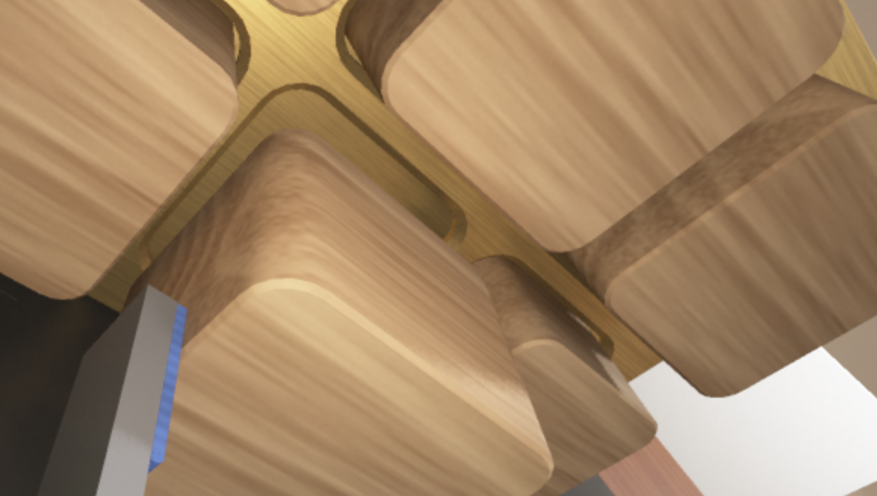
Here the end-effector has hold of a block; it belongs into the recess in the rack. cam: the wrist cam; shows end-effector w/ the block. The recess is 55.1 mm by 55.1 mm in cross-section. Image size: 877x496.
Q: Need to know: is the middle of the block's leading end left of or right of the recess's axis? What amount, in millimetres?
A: 2.0 mm left
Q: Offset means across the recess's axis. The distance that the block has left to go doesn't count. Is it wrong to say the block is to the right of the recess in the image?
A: Yes
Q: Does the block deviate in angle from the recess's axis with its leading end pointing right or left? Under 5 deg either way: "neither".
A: right
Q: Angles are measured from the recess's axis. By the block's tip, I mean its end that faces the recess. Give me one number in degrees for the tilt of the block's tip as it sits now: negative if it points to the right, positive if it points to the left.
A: -6.3°
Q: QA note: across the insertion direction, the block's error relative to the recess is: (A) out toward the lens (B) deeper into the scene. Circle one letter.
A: A
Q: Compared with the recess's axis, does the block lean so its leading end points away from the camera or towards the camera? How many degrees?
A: 1.3 deg away
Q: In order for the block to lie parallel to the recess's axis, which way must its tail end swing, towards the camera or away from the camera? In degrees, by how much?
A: 1.3 deg away
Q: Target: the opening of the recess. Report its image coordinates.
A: [302, 245]
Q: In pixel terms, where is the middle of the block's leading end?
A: [302, 292]
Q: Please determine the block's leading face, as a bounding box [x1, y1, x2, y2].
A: [122, 115, 492, 417]
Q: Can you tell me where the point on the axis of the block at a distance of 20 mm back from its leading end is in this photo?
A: [301, 364]
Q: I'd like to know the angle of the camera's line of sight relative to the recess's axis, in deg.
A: 34.3
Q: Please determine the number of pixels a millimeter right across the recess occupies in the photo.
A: 4.4
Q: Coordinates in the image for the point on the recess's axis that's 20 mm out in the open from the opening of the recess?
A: [313, 300]
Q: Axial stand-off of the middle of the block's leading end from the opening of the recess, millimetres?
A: 21.5 mm
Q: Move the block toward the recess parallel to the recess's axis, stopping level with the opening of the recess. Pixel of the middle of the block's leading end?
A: [292, 233]
